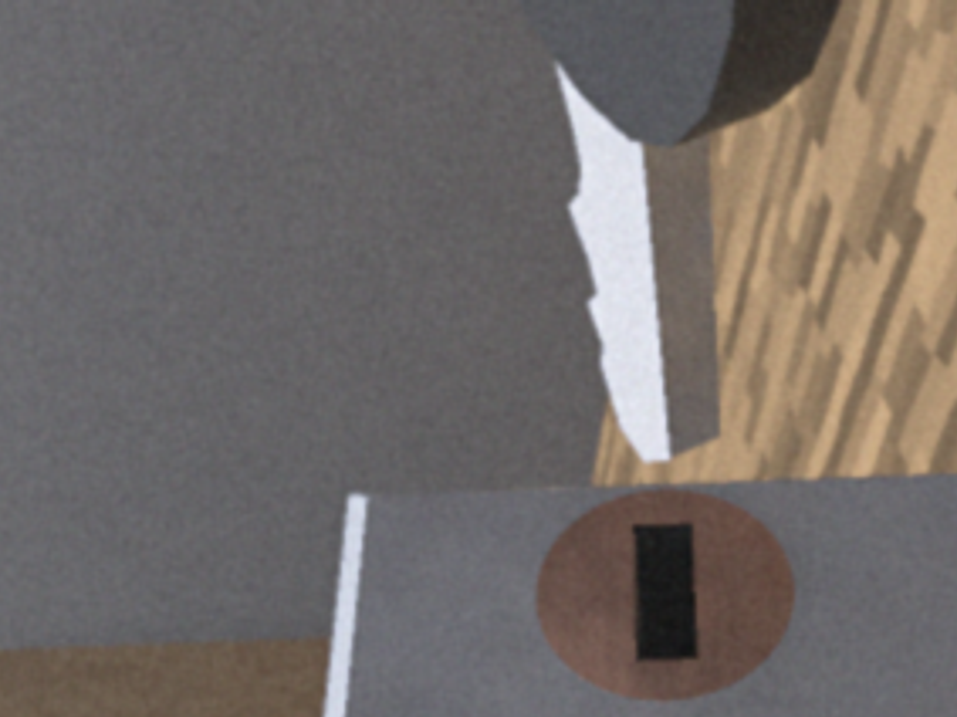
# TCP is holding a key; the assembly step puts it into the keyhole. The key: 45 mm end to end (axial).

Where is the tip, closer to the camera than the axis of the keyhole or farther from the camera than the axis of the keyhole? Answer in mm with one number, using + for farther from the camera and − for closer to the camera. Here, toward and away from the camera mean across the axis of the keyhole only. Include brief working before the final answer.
Tip at (657, 433), keyhole at (664, 590)
Gap along the axis ≈ 10.6 mm
Pushed straight in, it lands at (664, 563)
Its miss has a component of 27.5 px farther from the camera
Scale that way ≈ 13.99 px/mm
Offset = 27.5 / 13.99 = 2.0 mm
Final answer: +2.0
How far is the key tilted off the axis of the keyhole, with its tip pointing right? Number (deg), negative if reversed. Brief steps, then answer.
Tip at (657, 433)
20 mm back along its center line: (618, 41)
If it were straight, that would be at (635, 49)
The difference has a component of 16.3 px left
At about 26.91 px/mm, that's 16.3 / 26.91 = 0.6 mm
Its rear end leans asin(0.6 / 20) = 2° that way, so its tip points right
Final answer: +2
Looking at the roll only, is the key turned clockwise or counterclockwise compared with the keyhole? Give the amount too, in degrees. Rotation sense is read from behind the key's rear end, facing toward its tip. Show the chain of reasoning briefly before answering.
Across its tip, its midline runs from (632, 444) to (681, 423)
Matched to the keyhole, that would run from (630, 435) to (684, 432)
So it's rolled about 26° counterclockwise
Final answer: 26° counterclockwise
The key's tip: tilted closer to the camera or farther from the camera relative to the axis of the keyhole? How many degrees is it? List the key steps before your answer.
If it were straight, the key would be seen about 43° from end-on
It's seen about 45° from end-on
Its rear end leans 45 - 43 = 2° farther from the camera, so its tip points closer to the camera
Final answer: 2° closer
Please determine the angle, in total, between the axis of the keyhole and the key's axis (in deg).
2
